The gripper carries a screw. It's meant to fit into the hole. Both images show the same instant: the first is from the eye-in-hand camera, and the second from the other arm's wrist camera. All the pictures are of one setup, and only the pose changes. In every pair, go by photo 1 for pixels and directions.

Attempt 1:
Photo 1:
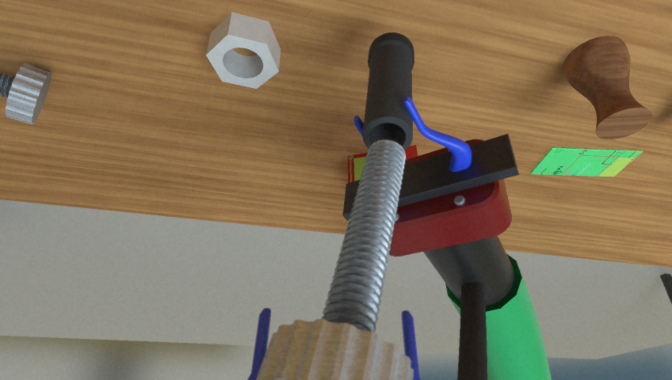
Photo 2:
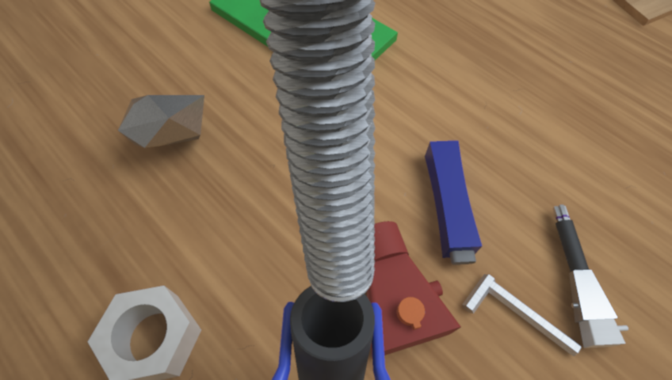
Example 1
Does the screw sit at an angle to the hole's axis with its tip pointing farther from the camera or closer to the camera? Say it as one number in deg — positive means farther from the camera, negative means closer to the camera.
3
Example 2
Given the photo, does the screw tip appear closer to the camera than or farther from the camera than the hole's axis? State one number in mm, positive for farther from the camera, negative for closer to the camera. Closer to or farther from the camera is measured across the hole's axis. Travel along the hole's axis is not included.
-3.9
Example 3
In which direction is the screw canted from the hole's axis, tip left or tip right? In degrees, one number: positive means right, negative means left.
6
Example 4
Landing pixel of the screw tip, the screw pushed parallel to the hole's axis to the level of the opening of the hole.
[388, 130]

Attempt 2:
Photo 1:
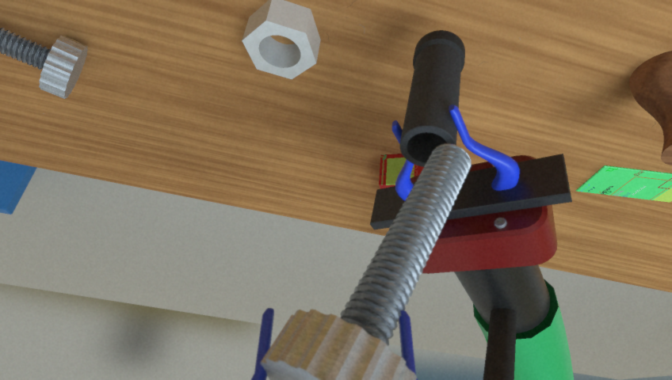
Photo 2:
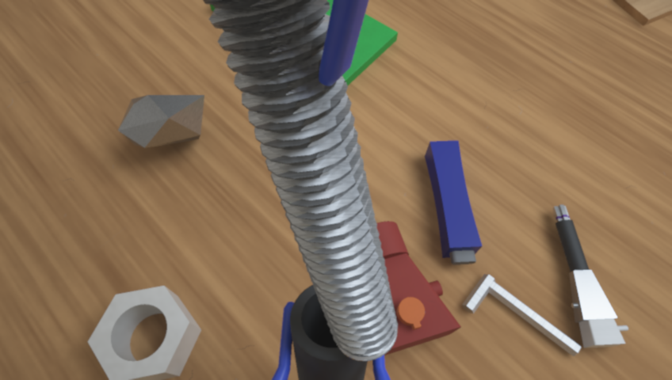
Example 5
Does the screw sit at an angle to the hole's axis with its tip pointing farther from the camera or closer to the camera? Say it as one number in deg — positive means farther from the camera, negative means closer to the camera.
3
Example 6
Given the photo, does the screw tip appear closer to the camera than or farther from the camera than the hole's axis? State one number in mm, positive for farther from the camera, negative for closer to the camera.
1.7
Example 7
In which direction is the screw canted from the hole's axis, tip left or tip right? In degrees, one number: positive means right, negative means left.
15
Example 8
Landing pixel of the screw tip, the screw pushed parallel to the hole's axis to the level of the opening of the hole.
[452, 153]

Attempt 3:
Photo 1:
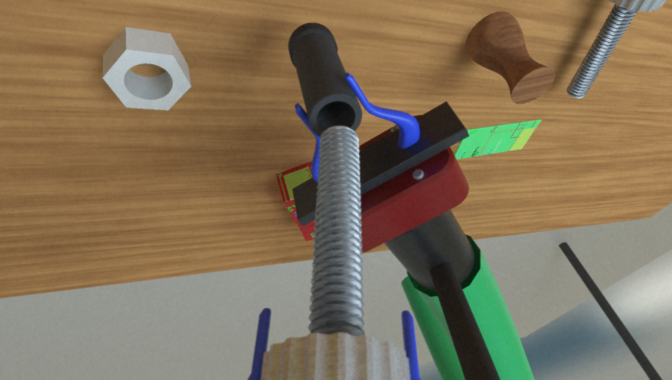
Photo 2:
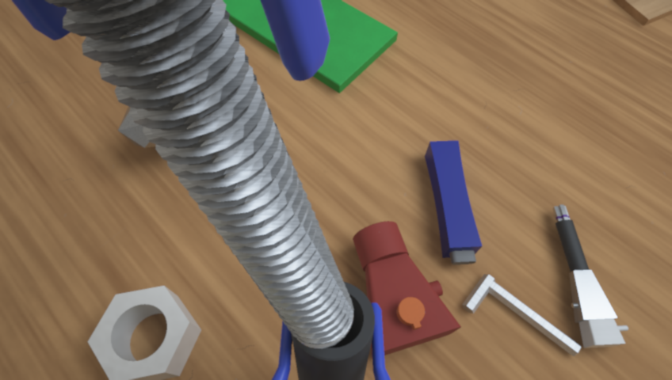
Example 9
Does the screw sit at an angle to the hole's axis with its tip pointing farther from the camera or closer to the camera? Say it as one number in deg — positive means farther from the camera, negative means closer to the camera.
-4
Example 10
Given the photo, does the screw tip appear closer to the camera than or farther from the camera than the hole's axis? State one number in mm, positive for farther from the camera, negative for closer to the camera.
4.4
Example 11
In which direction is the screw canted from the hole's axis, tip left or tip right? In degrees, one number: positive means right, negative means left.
13
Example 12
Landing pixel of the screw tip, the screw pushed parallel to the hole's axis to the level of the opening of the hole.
[335, 128]
